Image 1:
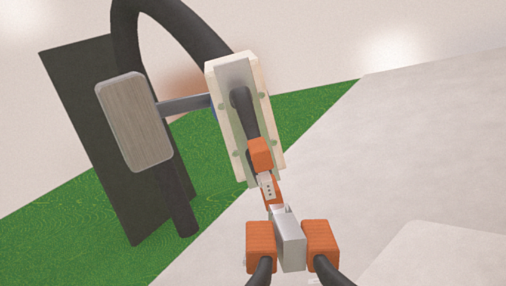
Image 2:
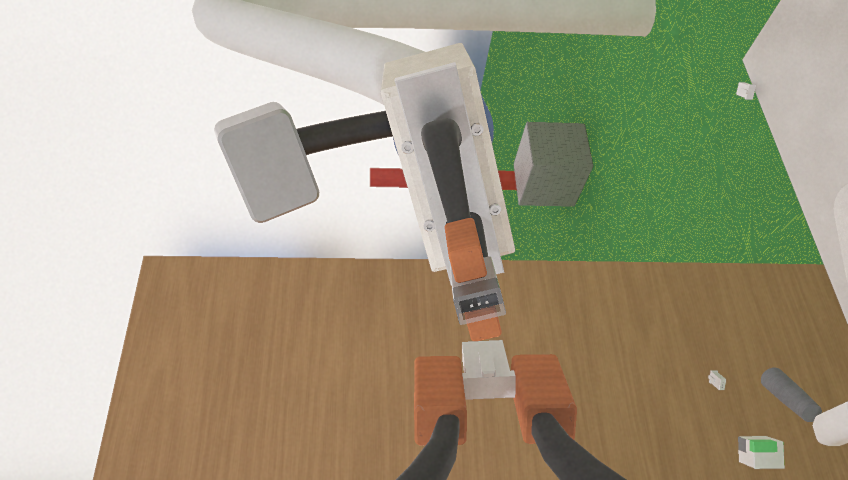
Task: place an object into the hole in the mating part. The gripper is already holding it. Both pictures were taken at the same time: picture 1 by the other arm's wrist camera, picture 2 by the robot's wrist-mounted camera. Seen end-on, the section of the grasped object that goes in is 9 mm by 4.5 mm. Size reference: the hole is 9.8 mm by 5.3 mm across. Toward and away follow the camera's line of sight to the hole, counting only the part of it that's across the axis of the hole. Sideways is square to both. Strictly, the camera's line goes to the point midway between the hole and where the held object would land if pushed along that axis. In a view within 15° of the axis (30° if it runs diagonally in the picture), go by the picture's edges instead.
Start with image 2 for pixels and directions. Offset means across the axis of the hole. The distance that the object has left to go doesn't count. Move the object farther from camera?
No
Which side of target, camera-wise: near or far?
Far.
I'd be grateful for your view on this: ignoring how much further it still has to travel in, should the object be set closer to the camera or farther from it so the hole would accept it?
closer
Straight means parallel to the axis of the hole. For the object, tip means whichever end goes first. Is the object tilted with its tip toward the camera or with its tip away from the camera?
It's tilted 3° with its tip toward the camera.
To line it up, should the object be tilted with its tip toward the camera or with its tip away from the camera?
Tilt it 3° with its tip away from the camera.
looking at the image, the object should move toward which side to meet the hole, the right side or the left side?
the right side
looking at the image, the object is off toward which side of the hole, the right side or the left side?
the left side
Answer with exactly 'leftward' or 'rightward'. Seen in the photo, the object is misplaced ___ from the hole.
leftward
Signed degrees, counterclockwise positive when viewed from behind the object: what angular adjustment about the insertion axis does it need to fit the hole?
+12
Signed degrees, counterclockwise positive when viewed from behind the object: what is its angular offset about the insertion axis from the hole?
-12
